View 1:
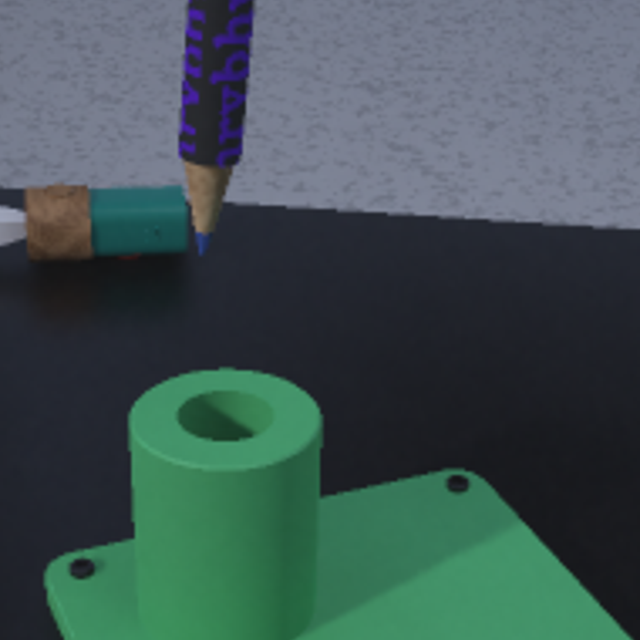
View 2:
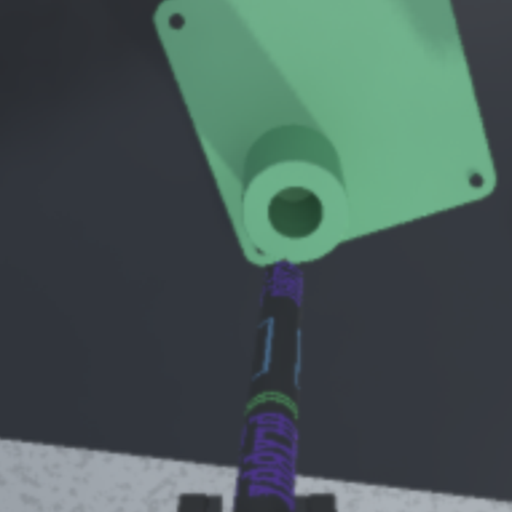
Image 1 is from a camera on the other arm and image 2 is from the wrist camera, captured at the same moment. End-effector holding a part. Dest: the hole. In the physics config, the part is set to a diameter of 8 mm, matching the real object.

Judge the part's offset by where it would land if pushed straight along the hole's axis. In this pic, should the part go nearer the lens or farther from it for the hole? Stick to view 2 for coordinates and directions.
Nearer
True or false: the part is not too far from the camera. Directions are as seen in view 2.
False
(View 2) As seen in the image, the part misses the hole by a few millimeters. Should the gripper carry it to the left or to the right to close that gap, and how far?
To the right, 2.9 mm
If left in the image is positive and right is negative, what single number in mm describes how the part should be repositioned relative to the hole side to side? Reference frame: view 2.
-2.9 mm
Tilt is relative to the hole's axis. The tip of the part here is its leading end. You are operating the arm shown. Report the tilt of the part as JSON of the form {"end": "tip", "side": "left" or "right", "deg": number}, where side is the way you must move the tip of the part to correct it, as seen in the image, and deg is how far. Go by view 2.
{"end": "tip", "side": "left", "deg": 2}
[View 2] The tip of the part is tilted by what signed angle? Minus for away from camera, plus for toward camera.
-5°
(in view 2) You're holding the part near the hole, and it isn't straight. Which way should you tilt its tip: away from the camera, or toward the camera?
toward
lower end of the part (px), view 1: (202, 253)
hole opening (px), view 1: (225, 415)
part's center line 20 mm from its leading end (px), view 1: (213, 104)
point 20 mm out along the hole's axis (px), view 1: (224, 283)
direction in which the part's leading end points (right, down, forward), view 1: [-0.11, 0.86, 0.49]
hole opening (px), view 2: (295, 212)
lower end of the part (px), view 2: (284, 259)
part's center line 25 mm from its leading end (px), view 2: (281, 296)
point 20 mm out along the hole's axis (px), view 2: (297, 242)
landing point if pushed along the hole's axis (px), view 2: (283, 223)
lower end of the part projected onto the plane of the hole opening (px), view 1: (204, 405)
